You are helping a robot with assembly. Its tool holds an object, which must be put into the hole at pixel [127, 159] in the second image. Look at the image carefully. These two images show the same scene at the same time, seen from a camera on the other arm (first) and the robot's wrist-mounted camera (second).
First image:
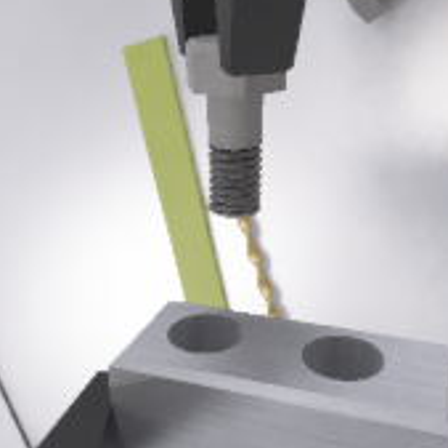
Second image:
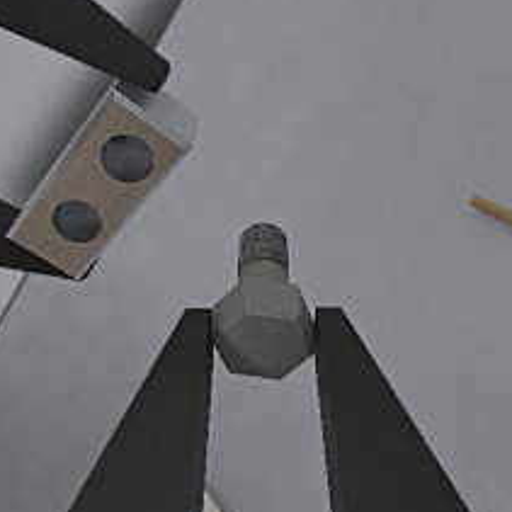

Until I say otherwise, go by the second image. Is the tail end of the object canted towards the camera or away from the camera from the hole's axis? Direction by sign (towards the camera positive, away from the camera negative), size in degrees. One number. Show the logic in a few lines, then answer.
If it were straight, the object would be seen about 35° from end-on
It's seen about 35° from end-on
Its tail end leans 35 - 35 = 0°
Answer: 0

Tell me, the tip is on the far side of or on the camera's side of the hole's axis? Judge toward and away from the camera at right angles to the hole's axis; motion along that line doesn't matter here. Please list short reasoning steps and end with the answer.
The second image: tip at (263,241), hole at (127,159)
The first image: tip at (235,209), hole at (205,332)
Let g be the gap along the axis, d the offset away from the second image's camera, and s the offset to the right in the second image
s ≈ 36.5 mm
In the second image it looks 6.0 mm out along the axis: 0.49 g + 0.84 d - 0.21 s = 6.0
In the first image it looks 26.8 mm out along the axis: 0.86 g + 0.05 d + 0.51 s = 26.8
Solving: g = 8.9 mm, d = 11.1 mm
Answer: far side
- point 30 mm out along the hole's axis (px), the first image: (200,166)
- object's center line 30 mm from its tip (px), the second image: (263,326)
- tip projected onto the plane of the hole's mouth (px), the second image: (263,221)
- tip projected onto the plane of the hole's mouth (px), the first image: (235,246)
